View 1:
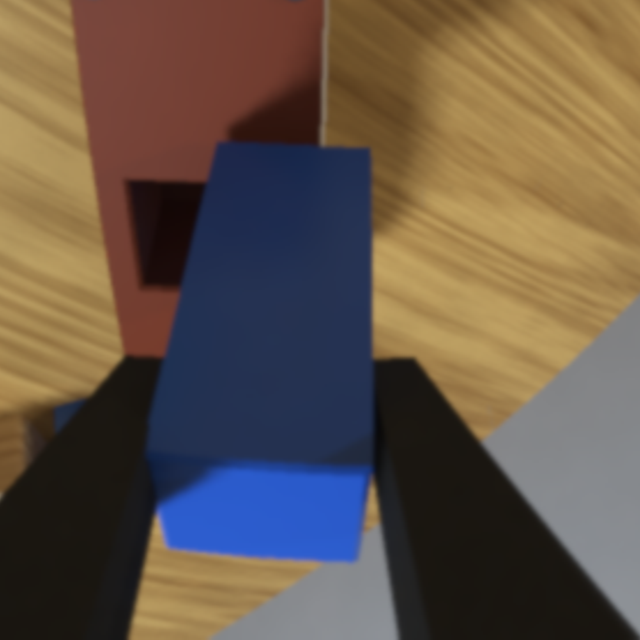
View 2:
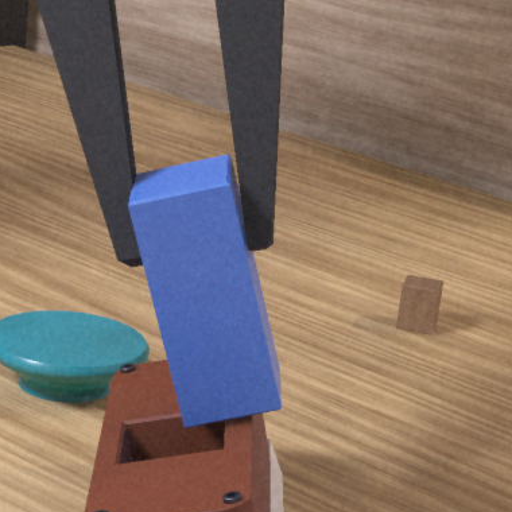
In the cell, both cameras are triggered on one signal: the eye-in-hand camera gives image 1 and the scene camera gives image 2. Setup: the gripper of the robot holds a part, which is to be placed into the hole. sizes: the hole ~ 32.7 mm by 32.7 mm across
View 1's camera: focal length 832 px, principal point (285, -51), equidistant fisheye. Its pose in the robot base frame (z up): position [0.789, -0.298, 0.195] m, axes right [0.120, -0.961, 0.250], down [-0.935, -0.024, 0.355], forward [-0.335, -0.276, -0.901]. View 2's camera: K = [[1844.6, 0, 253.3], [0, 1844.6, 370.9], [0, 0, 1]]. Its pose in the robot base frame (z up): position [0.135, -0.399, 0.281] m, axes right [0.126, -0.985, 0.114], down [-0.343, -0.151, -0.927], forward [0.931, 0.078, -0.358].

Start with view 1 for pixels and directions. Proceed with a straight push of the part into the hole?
Not yet. Tilt the part's tail end 3.1° right, pivoting on its tip. Move the part 18.3 mm left and 16.3 mm farther from the camera. Then guide it straight in.
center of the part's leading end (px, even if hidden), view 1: (293, 200)
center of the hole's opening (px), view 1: (206, 240)
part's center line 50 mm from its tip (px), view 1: (273, 386)
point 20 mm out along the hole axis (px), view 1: (197, 303)
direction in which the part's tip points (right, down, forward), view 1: [0.08, -0.39, 0.92]
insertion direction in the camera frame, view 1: [0.02, -0.37, 0.93]
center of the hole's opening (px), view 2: (172, 434)
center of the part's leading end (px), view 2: (233, 400)
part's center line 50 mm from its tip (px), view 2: (199, 256)
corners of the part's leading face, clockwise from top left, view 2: (190, 391), (278, 373), (279, 410), (188, 428)
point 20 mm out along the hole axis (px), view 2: (161, 375)
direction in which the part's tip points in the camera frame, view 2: [0.21, 0.90, 0.38]
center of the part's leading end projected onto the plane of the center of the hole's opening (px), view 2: (235, 407)
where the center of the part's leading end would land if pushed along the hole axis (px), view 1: (293, 192)
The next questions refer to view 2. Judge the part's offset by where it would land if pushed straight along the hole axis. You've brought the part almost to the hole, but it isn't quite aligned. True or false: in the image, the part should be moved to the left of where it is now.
True
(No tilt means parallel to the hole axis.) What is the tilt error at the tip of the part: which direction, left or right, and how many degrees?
Right, 3.4°
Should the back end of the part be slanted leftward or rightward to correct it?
It should be slanted rightward.
